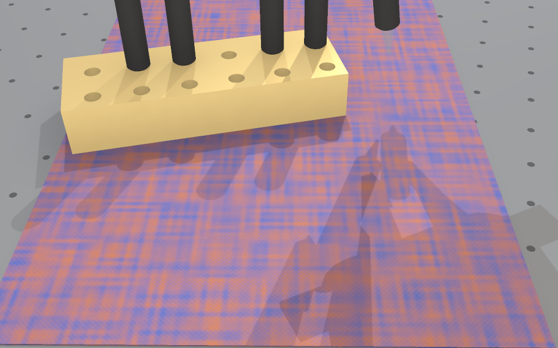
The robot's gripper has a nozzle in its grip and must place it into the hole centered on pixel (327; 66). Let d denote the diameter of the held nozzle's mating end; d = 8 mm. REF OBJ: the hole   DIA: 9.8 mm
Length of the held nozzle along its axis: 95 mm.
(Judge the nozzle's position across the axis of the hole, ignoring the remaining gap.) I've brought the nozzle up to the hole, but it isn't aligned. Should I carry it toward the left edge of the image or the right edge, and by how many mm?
The left edge, 36.2 mm
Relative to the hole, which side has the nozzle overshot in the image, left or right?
Right
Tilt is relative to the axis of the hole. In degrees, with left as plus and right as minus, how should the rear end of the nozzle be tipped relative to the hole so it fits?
-8°
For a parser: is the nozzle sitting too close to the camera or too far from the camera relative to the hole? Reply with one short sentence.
It is too far from the camera.
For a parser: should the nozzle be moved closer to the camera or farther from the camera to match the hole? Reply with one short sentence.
It should be moved closer to the camera.
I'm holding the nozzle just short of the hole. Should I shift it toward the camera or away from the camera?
I should shift it toward the camera.
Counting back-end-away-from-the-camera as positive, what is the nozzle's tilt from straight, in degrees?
-5 degrees
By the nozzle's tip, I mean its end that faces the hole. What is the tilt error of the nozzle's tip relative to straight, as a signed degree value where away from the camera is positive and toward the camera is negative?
+5°
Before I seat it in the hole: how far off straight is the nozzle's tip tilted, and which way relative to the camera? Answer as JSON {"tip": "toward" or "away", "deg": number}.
{"tip": "away", "deg": 5}
